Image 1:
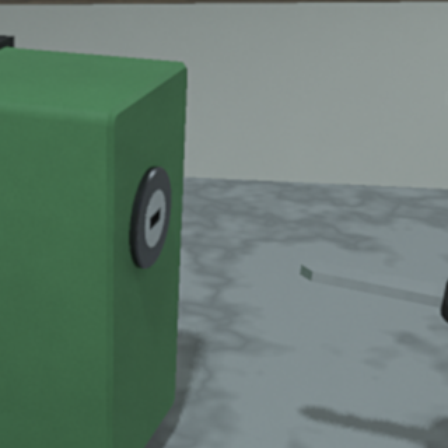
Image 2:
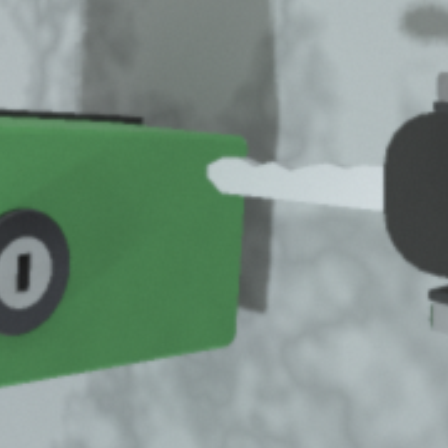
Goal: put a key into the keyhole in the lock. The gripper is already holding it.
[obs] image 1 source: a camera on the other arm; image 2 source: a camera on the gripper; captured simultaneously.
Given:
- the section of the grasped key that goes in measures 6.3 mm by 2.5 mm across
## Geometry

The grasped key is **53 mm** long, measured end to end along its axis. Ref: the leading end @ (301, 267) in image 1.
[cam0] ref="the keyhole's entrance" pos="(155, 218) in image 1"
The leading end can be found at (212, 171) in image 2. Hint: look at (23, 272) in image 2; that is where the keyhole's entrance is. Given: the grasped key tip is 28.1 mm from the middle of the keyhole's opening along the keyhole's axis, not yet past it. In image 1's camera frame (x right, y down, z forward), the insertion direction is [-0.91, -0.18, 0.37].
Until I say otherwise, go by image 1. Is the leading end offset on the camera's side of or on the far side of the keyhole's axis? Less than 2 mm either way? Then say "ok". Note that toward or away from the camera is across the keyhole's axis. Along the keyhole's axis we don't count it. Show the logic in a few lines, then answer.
Image 1: leading end at (301, 267), keyhole at (155, 218)
Image 2: leading end at (212, 171), keyhole at (23, 272)
Let g be the gap along the axis, d the offset away from image 1's camera, and s the offset downward in image 1
s ≈ 5.8 mm
In image 1 it looks 34.4 mm out along the axis: 0.95 g + 0.31 d = 34.4
In image 2 it looks -24.2 mm across the axis (down is positive): -0.99 d + 0.11 s = -24.2
Solving: g = 28.0 mm, d = 25.1 mm
Answer: Far side
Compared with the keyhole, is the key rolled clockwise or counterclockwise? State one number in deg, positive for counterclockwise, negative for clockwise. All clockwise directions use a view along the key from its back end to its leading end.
3
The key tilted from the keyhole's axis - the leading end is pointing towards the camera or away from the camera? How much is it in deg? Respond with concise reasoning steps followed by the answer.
If it were straight, the key would be seen about 81° from end-on
It's seen about 84° from end-on
Its back end leans 84 - 81 = 3° away from the camera, so its leading end points towards the camera
Answer: 3 degrees towards
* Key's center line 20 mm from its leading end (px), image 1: (391, 285)
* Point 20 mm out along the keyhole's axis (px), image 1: (246, 232)
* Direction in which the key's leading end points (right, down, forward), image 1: [-0.92, -0.22, 0.31]
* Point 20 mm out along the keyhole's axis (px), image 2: (100, 296)
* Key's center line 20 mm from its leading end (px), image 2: (320, 181)
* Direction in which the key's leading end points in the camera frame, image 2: [-0.69, 0.02, 0.72]
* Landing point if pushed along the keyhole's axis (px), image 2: (97, 154)
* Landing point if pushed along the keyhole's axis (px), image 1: (183, 249)
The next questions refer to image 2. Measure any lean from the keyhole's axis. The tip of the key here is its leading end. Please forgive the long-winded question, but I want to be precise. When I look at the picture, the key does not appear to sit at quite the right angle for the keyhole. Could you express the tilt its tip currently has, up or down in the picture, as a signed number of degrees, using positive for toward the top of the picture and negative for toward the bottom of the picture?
-3°
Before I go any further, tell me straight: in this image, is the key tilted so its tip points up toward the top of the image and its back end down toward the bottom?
No
